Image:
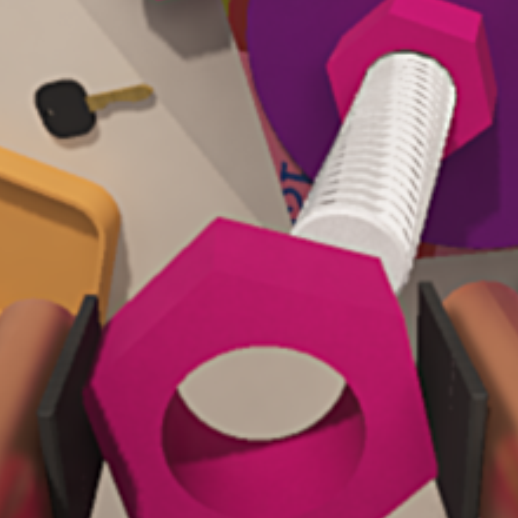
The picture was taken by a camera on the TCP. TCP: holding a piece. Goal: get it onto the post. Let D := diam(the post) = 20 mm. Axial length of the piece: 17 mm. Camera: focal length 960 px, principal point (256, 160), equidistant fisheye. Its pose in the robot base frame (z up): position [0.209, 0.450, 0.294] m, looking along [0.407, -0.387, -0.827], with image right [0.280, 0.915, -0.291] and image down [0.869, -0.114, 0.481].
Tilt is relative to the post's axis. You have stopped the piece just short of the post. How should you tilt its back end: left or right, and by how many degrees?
Left, 12°
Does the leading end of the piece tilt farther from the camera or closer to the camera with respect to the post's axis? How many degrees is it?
21° farther
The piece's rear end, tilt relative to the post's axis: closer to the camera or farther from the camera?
Closer
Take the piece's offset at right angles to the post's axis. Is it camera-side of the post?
Yes.
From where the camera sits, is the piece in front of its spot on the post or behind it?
in front
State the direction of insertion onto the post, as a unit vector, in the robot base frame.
[0.00, 0.00, -1.00]
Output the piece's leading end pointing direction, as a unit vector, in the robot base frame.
[0.18, -0.36, -0.91]
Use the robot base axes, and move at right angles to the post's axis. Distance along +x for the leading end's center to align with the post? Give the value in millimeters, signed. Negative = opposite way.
13.6
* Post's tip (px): (346, 263)
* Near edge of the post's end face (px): (364, 219)
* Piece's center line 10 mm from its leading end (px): (262, 405)
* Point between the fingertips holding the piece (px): (260, 360)
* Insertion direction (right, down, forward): [0.29, -0.48, 0.83]
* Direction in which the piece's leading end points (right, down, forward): [-0.01, -0.24, 0.97]
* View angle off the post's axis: 37°
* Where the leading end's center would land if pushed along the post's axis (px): (339, 186)
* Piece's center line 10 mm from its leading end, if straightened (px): (233, 423)
